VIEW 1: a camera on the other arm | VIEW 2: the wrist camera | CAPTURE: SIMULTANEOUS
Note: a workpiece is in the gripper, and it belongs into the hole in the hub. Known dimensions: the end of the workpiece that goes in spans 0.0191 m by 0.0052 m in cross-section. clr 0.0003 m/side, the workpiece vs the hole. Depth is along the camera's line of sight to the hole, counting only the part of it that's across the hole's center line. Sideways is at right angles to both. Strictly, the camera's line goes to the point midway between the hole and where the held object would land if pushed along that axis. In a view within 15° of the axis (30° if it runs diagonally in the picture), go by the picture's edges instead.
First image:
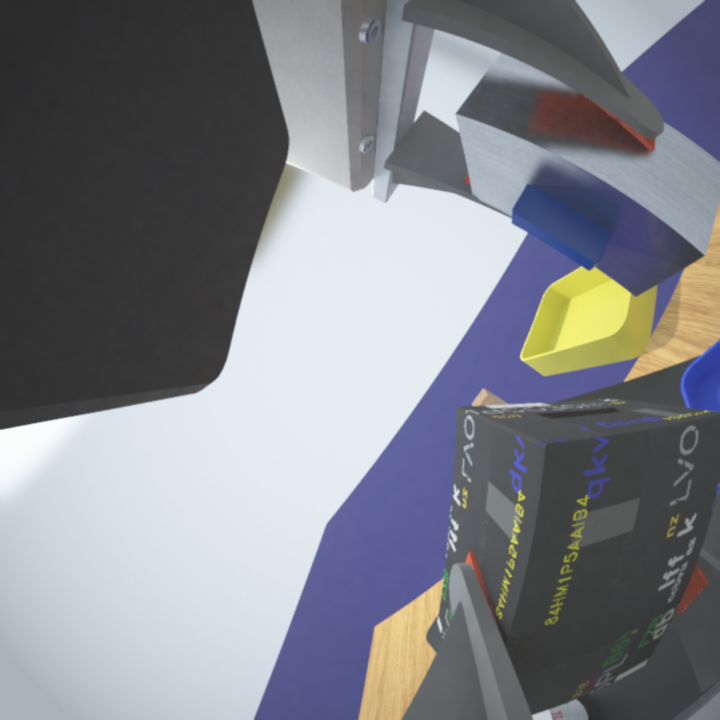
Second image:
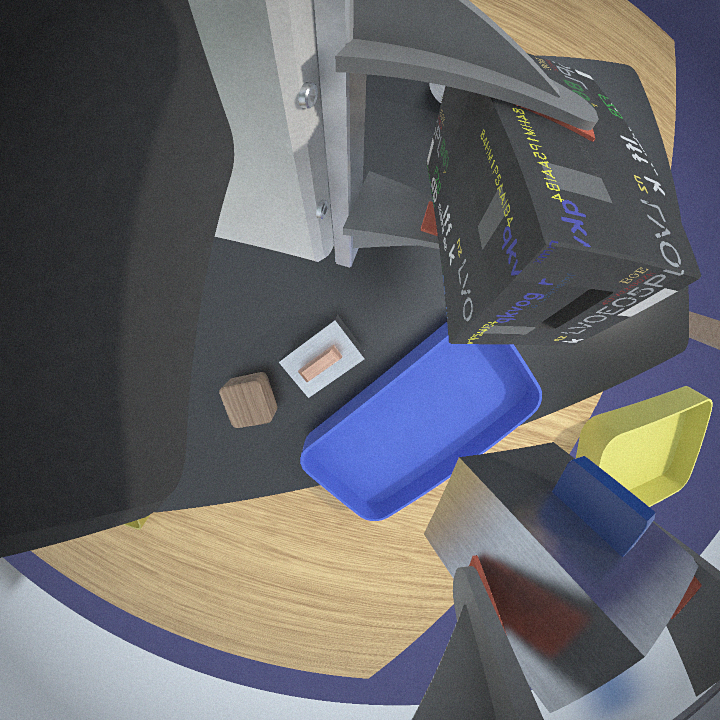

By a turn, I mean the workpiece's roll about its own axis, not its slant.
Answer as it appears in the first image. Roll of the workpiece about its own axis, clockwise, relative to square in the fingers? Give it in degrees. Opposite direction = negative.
-19.6
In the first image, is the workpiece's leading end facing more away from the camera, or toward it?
toward
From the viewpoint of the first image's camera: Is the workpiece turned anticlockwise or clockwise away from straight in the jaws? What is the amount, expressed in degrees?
anticlockwise, 19.6°
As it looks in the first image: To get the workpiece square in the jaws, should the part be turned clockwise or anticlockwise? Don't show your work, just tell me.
clockwise
